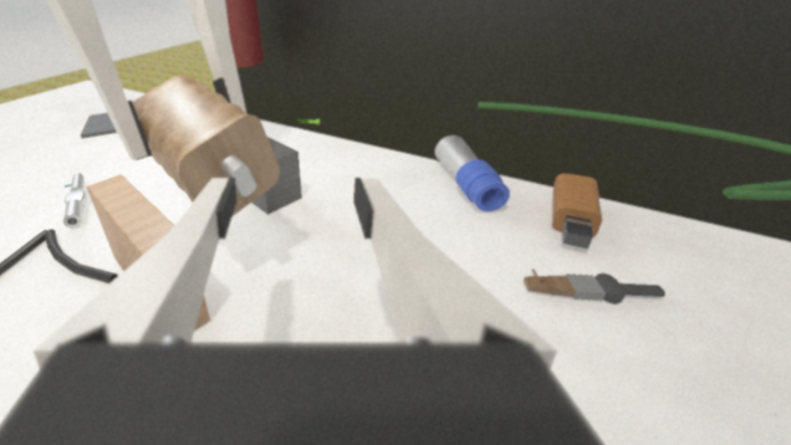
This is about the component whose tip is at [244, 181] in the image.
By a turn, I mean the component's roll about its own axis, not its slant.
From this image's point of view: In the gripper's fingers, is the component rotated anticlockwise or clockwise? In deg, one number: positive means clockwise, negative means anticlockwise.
-17
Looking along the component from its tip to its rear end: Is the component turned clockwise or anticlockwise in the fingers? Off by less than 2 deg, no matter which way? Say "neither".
anticlockwise
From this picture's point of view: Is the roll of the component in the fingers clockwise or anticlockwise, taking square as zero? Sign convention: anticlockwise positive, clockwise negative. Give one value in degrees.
+17
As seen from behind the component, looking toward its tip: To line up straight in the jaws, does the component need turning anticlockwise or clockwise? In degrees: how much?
anticlockwise, 17 deg
